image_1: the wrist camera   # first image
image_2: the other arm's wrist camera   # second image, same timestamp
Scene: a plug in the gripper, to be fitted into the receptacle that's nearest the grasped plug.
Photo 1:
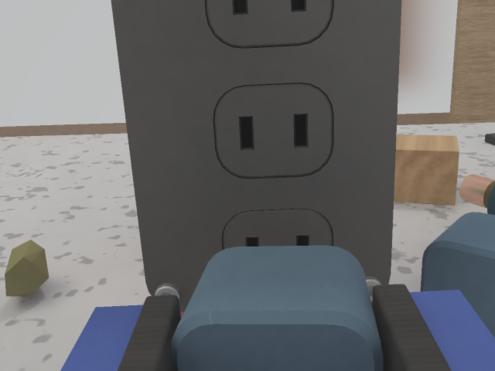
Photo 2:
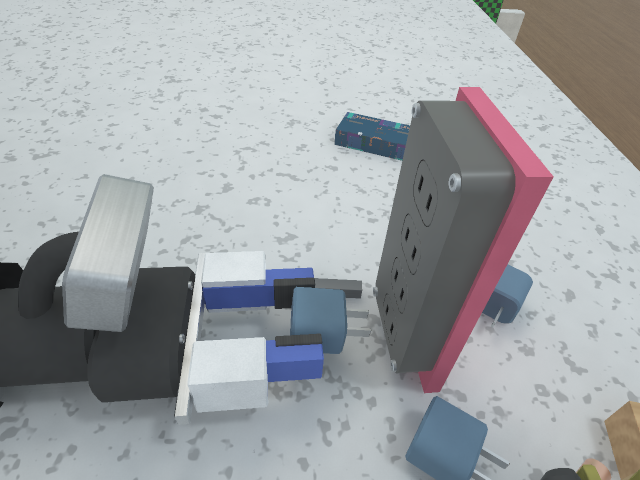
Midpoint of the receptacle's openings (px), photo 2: (389, 319)

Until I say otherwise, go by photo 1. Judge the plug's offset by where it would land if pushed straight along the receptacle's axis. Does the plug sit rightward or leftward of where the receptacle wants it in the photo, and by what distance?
Rightward, 2 mm

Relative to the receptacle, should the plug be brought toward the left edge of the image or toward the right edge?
It should be brought toward the left edge.
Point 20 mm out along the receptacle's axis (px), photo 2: (355, 321)
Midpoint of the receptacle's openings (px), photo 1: (277, 251)
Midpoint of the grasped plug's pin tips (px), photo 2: (369, 323)
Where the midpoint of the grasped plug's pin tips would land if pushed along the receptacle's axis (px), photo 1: (285, 251)

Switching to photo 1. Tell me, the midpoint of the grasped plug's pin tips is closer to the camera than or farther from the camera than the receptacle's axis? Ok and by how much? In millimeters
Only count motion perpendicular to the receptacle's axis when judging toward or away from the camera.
0 mm

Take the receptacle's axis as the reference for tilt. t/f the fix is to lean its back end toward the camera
false

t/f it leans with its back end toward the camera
true
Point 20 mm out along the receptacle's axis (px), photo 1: (280, 290)
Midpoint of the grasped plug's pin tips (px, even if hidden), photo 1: (287, 274)
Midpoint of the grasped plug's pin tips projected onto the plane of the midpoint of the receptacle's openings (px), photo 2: (389, 322)

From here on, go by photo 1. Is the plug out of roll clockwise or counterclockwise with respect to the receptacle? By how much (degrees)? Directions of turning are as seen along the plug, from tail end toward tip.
Counterclockwise, 1°
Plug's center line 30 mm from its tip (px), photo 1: (280, 344)
